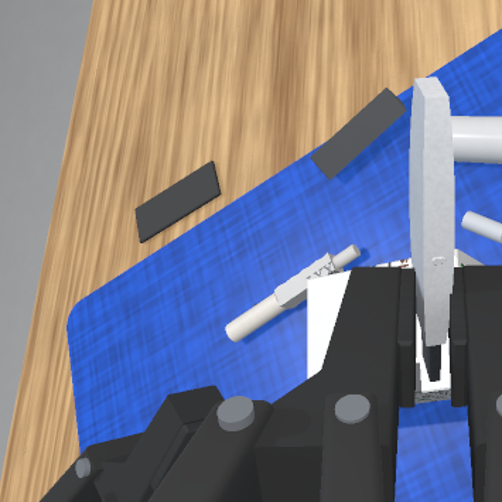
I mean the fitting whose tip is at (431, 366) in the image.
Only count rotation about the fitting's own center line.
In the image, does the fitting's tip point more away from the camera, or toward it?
Away
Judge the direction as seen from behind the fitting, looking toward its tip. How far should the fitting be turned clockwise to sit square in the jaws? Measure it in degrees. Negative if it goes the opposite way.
11
